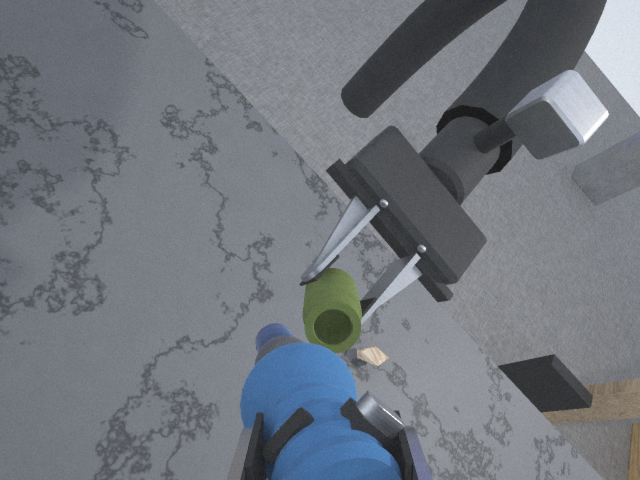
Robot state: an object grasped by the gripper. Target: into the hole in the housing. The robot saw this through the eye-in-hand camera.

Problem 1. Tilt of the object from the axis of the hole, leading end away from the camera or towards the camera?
away

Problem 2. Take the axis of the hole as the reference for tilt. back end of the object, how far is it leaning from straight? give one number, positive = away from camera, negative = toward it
-2°

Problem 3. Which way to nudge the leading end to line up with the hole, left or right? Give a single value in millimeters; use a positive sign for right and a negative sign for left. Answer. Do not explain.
24.2

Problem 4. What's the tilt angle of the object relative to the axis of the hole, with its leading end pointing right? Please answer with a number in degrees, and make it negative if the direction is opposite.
-16

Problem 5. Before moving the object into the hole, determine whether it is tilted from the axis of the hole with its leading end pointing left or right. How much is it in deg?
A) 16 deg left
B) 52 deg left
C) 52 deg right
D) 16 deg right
A

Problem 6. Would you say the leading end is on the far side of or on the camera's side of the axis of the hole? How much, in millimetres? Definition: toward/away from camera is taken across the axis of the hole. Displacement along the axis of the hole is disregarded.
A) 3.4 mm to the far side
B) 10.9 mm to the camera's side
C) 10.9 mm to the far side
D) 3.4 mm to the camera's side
D

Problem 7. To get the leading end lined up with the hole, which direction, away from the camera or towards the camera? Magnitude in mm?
away, 3.4 mm
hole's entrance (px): (332, 327)
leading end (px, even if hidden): (273, 340)
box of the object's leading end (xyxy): [255, 323, 291, 356]
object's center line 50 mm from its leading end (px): (305, 413)
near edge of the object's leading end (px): (274, 323)
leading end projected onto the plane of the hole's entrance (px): (279, 316)
